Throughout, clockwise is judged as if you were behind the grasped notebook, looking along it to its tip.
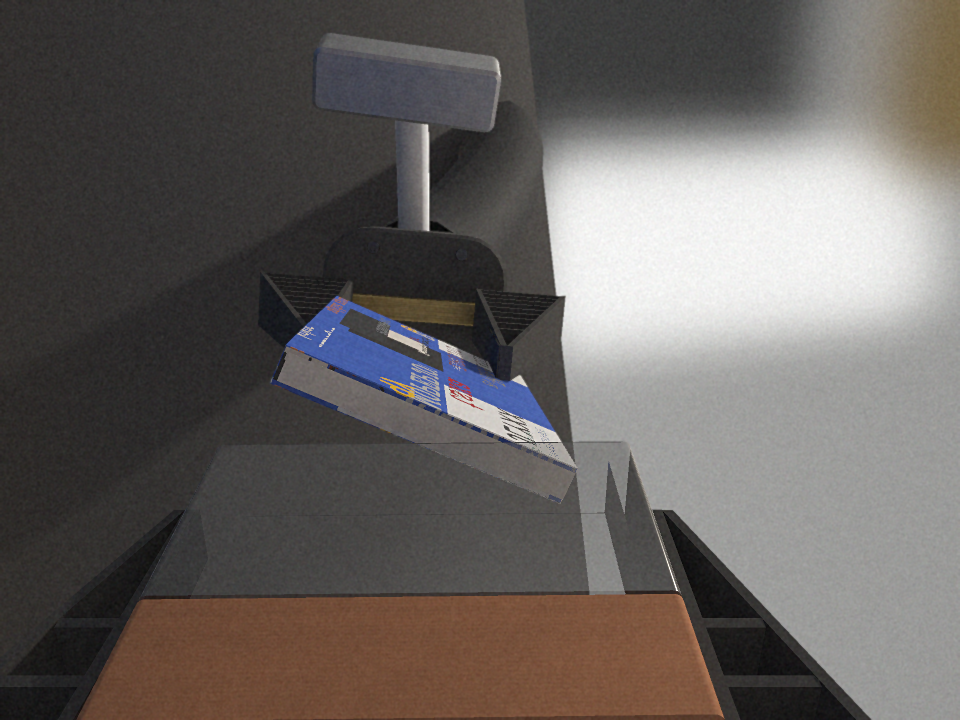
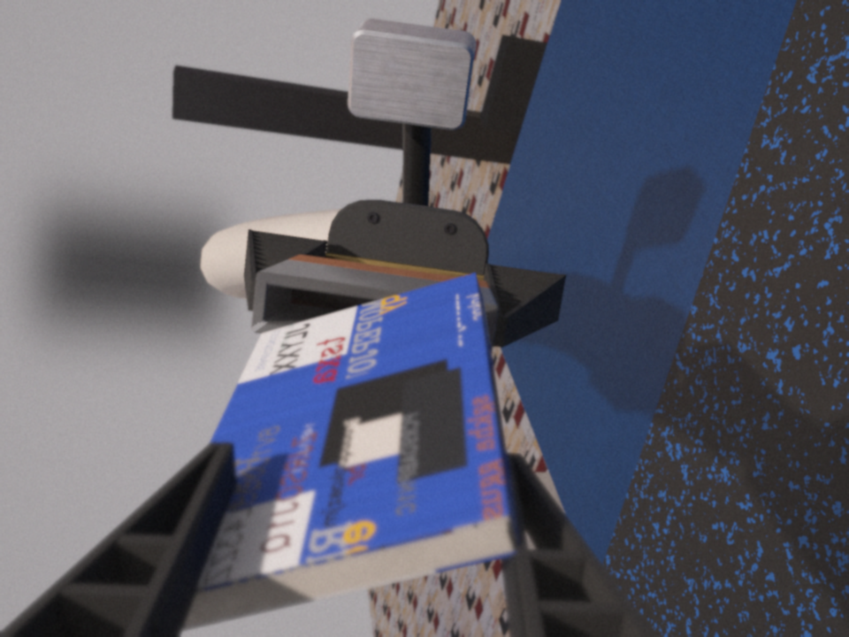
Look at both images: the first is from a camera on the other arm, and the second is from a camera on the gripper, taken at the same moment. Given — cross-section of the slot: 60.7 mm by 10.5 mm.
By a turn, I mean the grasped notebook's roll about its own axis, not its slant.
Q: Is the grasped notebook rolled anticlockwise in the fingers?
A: yes
